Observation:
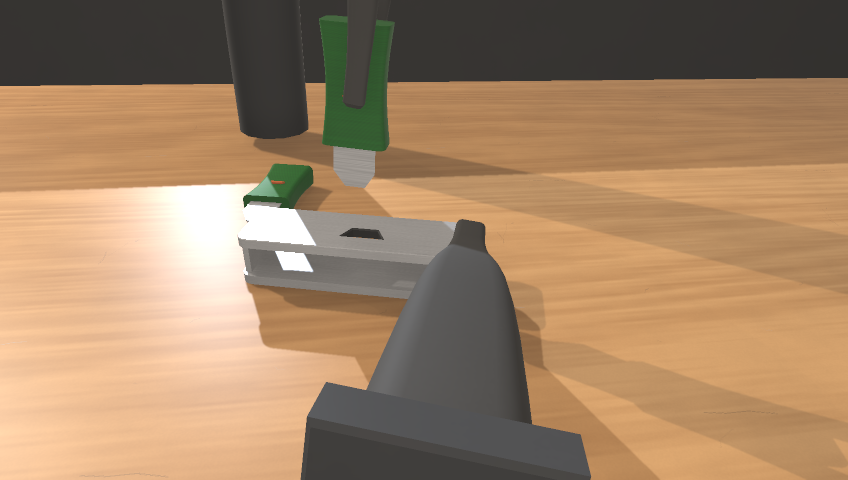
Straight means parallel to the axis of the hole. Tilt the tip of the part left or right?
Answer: Right
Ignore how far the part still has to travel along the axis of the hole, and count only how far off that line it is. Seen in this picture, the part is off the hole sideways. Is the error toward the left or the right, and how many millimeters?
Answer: Toward the left, 2.8 mm
